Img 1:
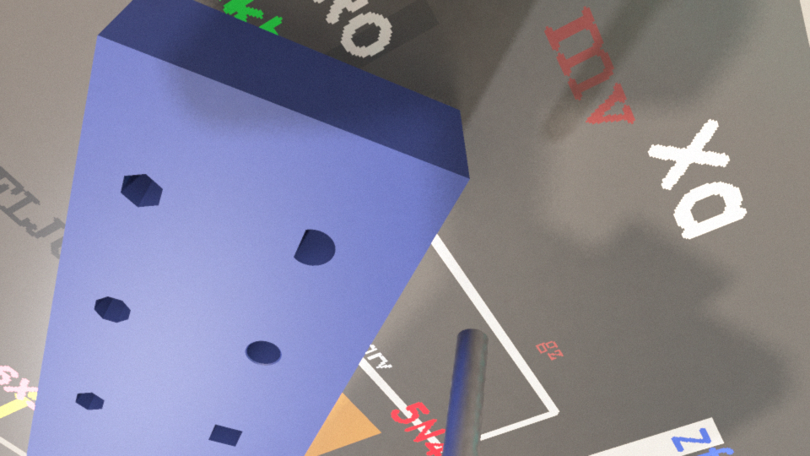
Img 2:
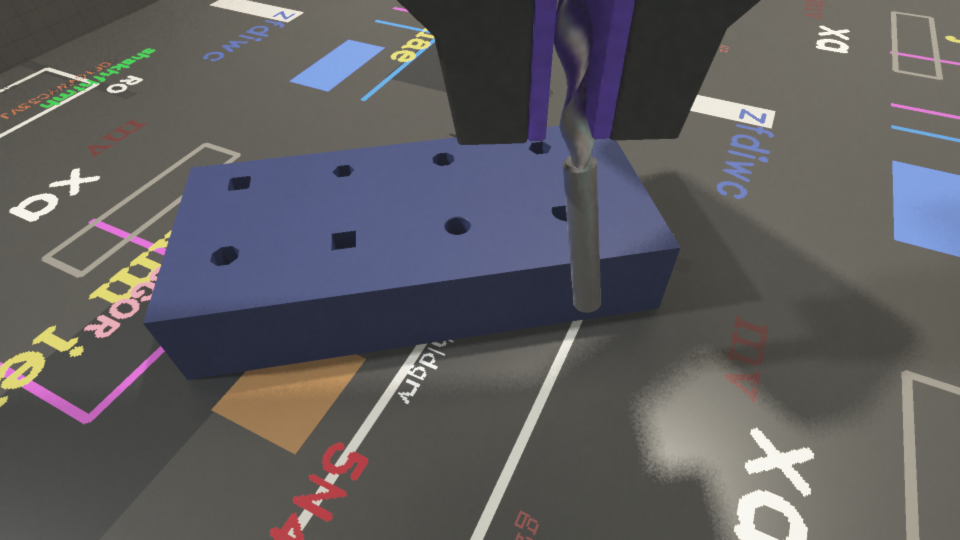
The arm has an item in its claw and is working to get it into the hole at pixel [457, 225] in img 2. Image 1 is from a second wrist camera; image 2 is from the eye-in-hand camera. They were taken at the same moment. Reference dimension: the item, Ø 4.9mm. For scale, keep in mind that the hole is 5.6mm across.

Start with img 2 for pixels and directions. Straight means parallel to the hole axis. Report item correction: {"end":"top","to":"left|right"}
{"end":"top","to":"right"}

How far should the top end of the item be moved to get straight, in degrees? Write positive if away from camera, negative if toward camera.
-4°

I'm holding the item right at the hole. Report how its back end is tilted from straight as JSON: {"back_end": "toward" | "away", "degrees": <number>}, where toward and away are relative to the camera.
{"back_end": "away", "degrees": 4}

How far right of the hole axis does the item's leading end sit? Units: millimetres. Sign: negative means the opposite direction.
+26.3

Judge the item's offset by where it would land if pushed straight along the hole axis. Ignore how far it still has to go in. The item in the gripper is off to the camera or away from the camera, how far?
To the camera, 22.5 mm.
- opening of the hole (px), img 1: (263, 353)
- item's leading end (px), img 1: (472, 336)
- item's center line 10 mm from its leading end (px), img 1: (467, 390)
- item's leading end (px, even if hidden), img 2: (587, 304)
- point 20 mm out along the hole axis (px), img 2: (452, 147)
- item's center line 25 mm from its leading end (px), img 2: (581, 191)
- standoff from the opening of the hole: 2.6 mm
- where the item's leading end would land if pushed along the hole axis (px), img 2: (585, 313)
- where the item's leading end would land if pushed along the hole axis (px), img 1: (471, 324)
